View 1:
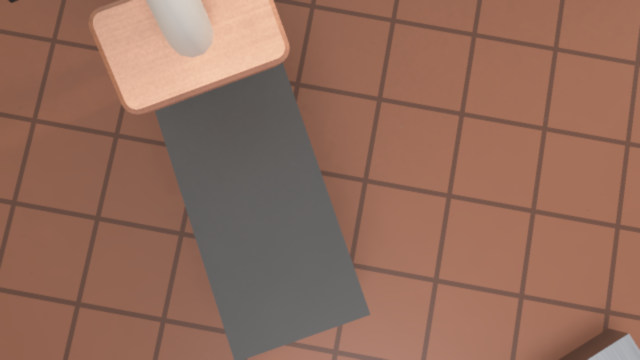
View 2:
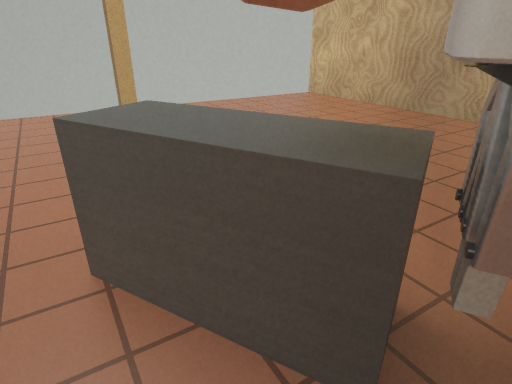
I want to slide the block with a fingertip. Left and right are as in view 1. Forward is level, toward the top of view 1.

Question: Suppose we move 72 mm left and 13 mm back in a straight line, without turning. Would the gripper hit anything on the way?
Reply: No.
